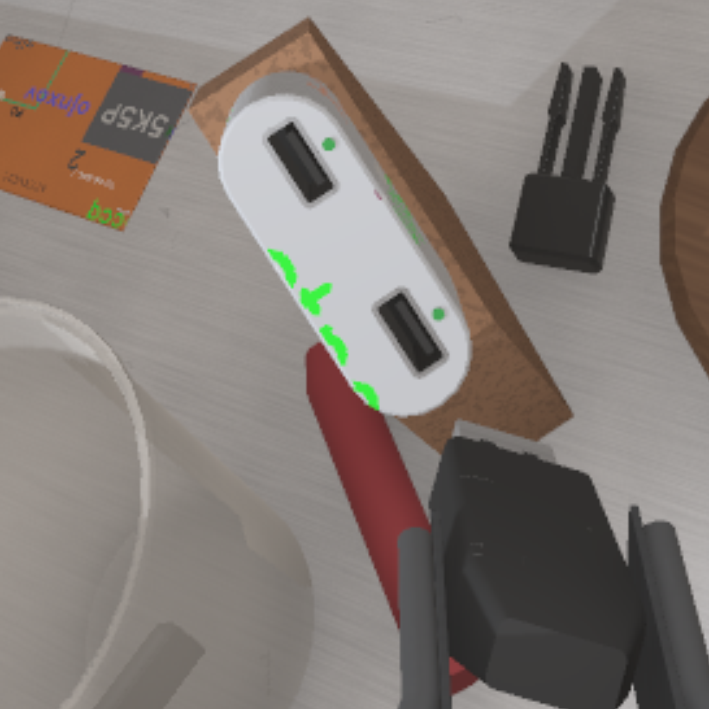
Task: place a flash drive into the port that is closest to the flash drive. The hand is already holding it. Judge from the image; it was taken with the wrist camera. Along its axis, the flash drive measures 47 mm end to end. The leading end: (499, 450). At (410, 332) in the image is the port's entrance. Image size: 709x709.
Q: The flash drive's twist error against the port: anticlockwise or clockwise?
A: The twist error is anticlockwise.
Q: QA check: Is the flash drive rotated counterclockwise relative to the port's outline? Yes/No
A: Yes
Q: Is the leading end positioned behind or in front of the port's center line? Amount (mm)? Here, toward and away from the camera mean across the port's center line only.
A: 1 mm in front
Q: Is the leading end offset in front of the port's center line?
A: yes
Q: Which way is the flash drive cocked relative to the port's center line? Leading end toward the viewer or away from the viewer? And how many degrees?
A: 3.4° away
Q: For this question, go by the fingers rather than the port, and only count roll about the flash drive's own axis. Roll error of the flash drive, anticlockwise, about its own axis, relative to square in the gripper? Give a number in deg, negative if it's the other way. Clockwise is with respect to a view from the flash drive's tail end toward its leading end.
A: -17.7
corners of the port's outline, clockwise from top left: (376, 308), (402, 290), (444, 356), (418, 374)
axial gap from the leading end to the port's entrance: 49 mm
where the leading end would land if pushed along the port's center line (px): (456, 310)
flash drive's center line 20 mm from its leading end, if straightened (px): (525, 534)
